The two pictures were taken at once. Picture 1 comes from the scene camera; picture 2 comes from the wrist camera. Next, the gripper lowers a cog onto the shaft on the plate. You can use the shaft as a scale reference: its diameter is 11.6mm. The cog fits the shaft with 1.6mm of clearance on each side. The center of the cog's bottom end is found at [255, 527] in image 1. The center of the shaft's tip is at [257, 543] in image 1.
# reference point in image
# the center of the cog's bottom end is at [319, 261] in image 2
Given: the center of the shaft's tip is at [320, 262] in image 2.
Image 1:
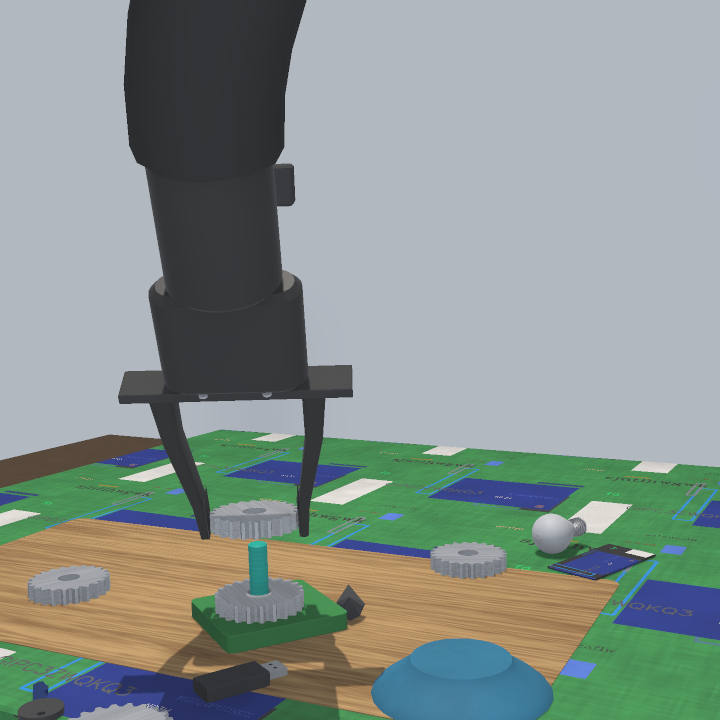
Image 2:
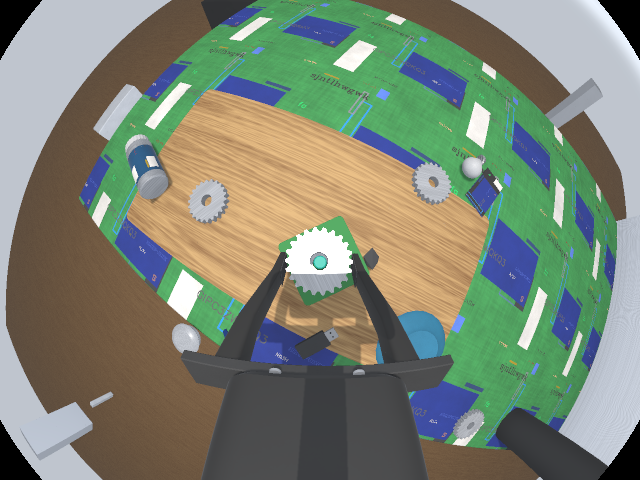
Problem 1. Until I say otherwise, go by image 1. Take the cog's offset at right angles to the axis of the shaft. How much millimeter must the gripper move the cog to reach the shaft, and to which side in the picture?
1 mm to the right
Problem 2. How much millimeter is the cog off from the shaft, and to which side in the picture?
1 mm to the left
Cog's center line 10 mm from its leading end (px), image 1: [254, 511]
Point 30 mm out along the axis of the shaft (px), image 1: [255, 495]
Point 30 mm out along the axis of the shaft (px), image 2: [320, 260]
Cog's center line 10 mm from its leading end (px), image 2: [319, 261]
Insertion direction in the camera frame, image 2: [0.00, 0.13, 0.99]
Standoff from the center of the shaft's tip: 10 mm
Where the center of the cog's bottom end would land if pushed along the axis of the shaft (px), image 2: [319, 262]
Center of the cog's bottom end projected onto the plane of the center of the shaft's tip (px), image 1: [255, 543]
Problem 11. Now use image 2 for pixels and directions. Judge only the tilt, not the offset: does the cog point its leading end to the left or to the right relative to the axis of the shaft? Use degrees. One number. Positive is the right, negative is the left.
0.0
